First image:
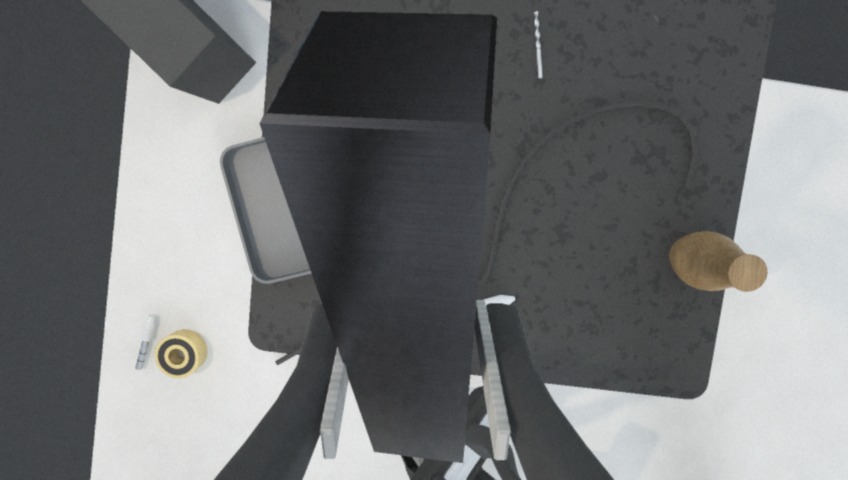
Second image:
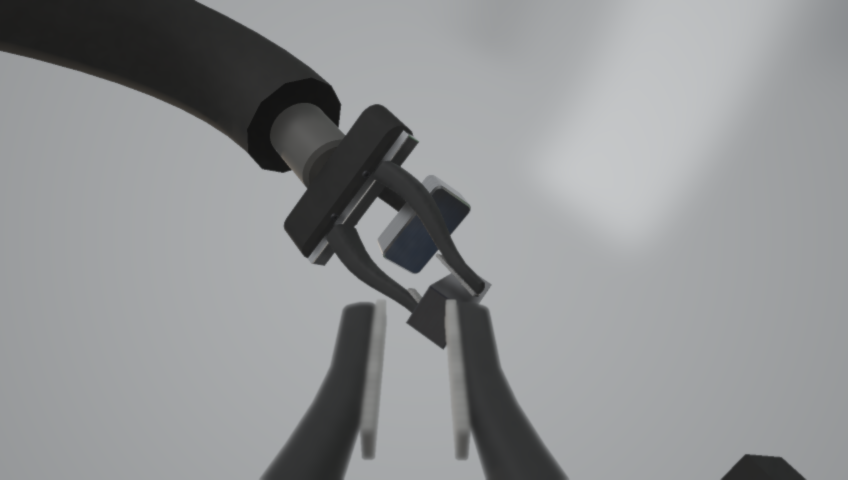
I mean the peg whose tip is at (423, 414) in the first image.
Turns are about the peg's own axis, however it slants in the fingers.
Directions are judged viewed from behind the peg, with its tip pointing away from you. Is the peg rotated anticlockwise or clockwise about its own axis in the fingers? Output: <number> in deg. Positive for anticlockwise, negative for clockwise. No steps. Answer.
-7
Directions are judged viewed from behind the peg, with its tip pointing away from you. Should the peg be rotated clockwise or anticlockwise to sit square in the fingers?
Anticlockwise
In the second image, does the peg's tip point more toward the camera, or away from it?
Toward
